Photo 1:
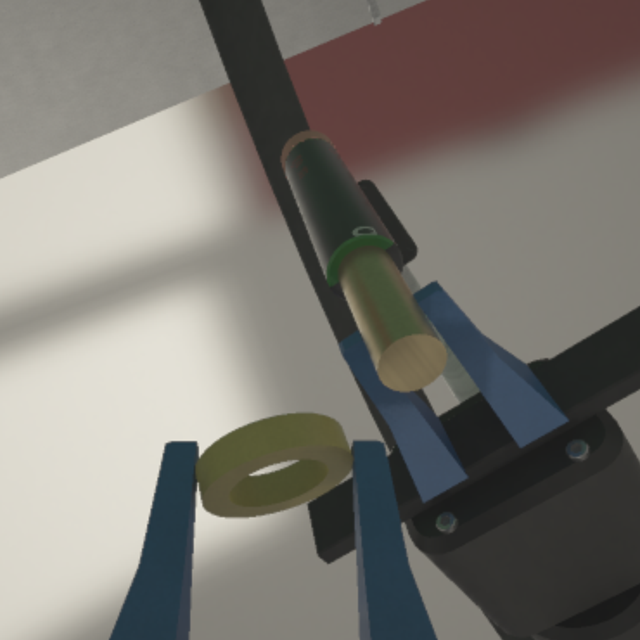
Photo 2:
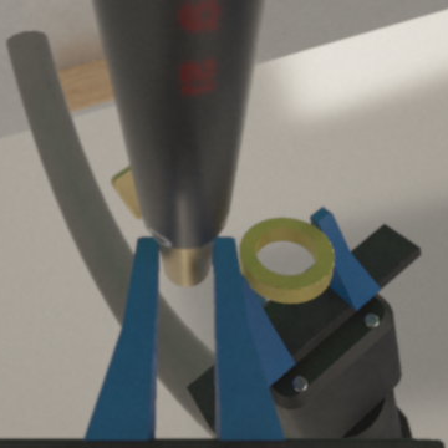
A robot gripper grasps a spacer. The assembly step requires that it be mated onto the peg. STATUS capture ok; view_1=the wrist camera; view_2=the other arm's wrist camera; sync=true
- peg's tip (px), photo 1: (412, 363)
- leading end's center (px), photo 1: (270, 452)
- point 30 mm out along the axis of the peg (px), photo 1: (472, 482)
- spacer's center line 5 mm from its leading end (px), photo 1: (277, 476)
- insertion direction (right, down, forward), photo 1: [-0.13, -0.53, 0.84]
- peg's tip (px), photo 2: (186, 263)
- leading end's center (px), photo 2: (286, 250)
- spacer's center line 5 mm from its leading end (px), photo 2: (285, 260)
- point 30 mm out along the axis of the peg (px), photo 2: (187, 291)
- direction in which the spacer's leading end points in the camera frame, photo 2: [-0.08, -0.80, -0.59]
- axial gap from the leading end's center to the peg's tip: 7.2 mm
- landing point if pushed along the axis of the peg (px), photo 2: (290, 241)
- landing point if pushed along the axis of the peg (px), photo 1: (266, 426)

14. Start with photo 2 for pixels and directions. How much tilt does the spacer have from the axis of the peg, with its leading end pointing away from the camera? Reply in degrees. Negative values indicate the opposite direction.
19.0

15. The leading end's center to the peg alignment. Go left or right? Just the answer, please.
left

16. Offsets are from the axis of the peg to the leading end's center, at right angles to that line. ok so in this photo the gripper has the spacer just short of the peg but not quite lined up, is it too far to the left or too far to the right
too far to the right

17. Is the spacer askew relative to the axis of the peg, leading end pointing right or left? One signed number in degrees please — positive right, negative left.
-10.4

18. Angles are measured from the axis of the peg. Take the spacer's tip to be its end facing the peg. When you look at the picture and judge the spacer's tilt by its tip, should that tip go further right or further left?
The tip should go further right.

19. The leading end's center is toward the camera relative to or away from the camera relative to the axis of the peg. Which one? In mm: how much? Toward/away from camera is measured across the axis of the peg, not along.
away, 15.2 mm

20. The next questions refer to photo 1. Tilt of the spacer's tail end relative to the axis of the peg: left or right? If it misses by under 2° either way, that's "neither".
right

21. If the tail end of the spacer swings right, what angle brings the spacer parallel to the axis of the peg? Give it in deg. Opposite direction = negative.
-2.8
